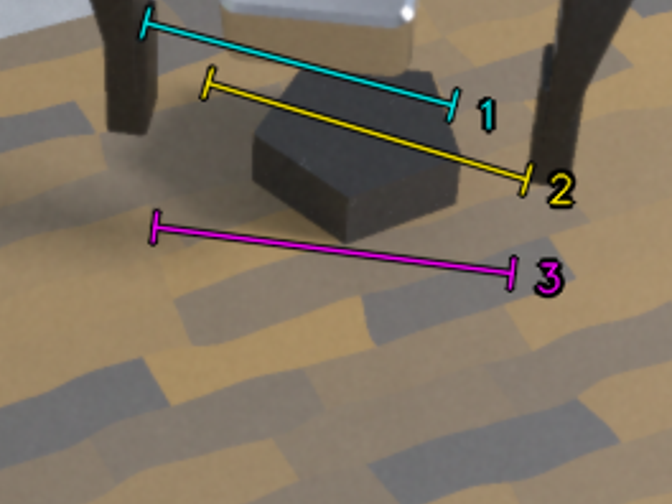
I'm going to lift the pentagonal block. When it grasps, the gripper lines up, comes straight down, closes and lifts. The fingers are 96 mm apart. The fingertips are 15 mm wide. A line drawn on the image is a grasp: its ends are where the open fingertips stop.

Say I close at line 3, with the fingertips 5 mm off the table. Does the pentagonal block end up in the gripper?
No
